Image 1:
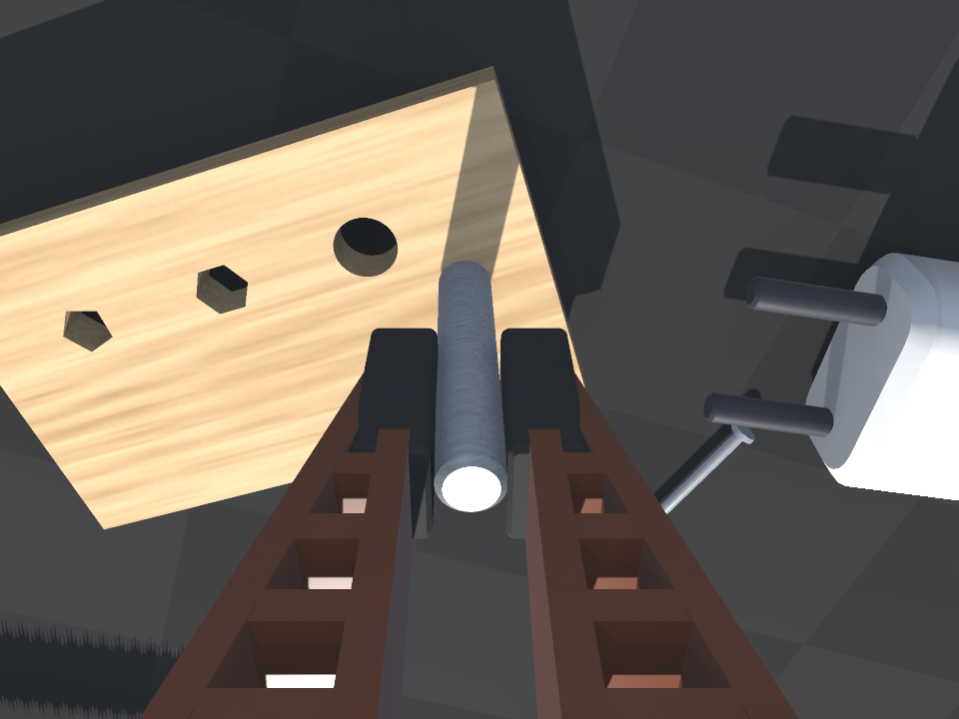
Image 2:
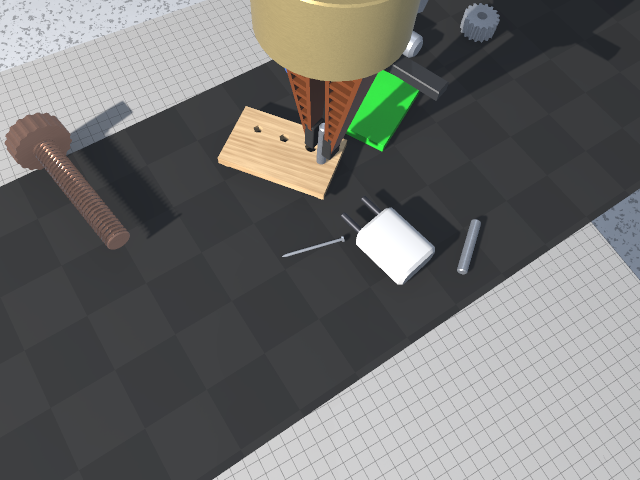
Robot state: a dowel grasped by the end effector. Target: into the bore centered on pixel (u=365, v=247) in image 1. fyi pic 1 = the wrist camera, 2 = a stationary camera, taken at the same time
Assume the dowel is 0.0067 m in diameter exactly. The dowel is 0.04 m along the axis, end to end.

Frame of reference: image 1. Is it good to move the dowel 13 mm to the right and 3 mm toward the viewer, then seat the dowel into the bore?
Not yet. That move goes the wrong way. Shift the dowel 13 mm to the left and 3 mm toward the viewer. Then slide it straight in.
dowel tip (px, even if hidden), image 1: (464, 281)
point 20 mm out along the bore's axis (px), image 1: (346, 326)
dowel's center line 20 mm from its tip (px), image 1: (467, 366)
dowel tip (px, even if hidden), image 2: (321, 160)
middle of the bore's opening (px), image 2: (311, 146)
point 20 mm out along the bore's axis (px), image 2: (311, 129)
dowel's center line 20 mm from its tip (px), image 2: (322, 144)
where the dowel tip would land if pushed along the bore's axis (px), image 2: (321, 161)
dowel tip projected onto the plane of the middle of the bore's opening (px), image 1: (464, 281)
